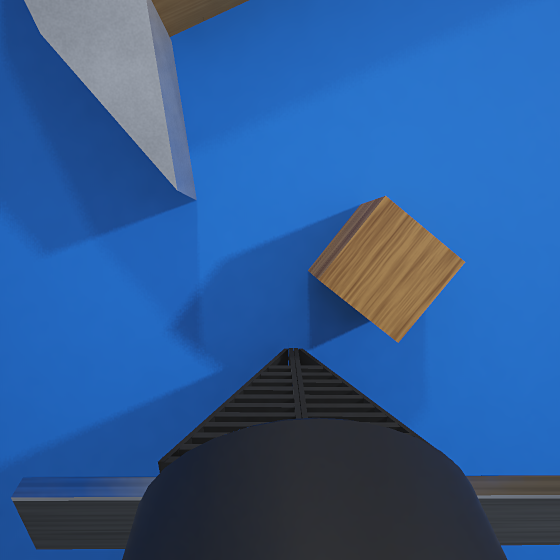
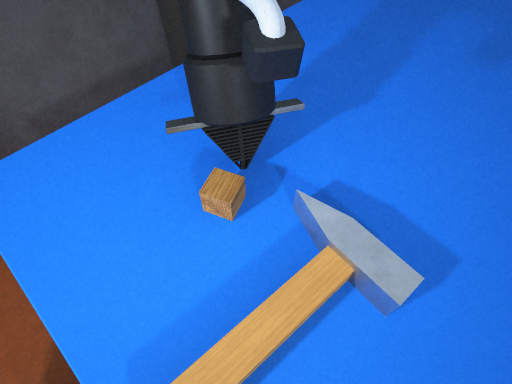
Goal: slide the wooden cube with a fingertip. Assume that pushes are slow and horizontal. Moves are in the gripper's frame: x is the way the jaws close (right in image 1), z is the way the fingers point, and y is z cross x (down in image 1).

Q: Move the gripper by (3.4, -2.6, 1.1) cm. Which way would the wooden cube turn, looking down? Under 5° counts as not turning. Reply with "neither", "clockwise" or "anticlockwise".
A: anticlockwise

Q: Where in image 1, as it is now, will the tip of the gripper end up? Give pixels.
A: (385, 288)

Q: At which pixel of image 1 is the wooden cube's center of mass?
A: (377, 266)

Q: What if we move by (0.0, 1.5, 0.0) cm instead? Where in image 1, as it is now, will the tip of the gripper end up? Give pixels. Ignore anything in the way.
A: (291, 390)
